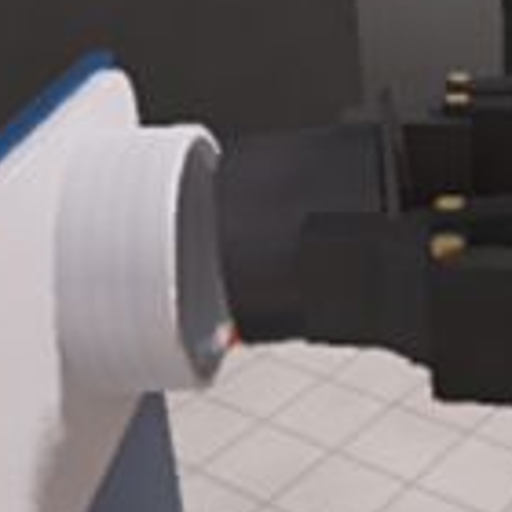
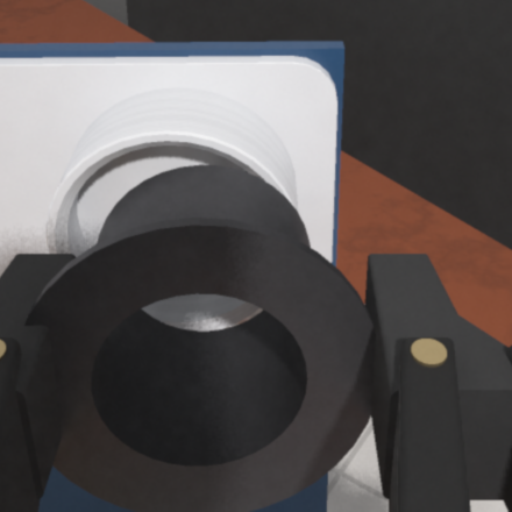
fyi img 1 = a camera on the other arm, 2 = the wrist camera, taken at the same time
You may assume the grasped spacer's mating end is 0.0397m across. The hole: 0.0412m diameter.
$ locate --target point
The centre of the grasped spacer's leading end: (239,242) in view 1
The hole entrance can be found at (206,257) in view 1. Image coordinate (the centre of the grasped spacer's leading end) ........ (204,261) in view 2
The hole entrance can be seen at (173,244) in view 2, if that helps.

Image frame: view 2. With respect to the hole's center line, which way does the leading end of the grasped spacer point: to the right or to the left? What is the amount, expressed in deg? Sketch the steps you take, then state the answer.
Leading end at (204,261)
30 mm back along its center line: (200,373)
If it were straight, that would be at (191,383)
The difference has a component of 7.7 px to the right
At about 6.69 px/mm, that's 7.7 / 6.69 = 1.2 mm
Its back end leans asin(1.2 / 30) = 2° that way, so its leading end points to the left
So: left, 2°

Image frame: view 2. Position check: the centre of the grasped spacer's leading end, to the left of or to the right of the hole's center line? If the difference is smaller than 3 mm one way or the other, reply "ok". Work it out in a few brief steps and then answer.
Leading end at (204,261), hole at (173,244)
Gap along the axis ≈ 5.0 mm
Pushed straight in, it lands at (206,244)
Its miss has a component of 32.0 px to the right
Scale that way ≈ 5.25 px/mm
Offset = 32.0 / 5.25 = 6.1 mm
So: right

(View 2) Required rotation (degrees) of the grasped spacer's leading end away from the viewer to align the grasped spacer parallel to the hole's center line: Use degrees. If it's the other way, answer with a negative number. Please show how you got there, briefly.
If it were straight, the grasped spacer would be seen about 37° from end-on
It's seen about 33° from end-on
Its back end leans 37 - 33 = 4° toward the viewer, so its leading end points away from the viewer
So: -4

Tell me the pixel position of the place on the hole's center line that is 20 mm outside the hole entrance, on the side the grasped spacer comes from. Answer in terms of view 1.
(313,253)

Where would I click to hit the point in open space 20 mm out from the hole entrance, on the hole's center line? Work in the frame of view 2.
(161,315)

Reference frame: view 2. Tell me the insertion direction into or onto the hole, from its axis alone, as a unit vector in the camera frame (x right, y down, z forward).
[-0.02, -0.42, 0.91]

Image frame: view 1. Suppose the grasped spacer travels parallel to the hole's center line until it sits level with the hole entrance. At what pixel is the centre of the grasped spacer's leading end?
(213,243)
